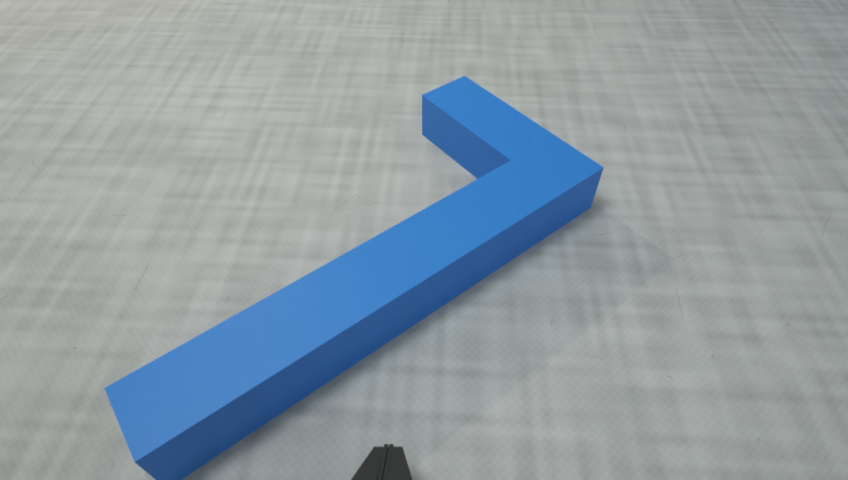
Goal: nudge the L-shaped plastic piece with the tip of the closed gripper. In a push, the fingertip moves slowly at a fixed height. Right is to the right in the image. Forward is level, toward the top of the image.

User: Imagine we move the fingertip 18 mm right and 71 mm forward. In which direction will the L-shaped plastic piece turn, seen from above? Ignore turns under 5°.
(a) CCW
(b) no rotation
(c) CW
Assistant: b

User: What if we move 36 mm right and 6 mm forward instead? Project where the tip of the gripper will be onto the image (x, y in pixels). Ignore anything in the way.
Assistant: [528, 446]

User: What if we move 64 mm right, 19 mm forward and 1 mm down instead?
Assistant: [625, 395]

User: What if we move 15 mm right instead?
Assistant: [447, 468]

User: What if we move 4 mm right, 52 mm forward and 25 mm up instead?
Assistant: [406, 246]
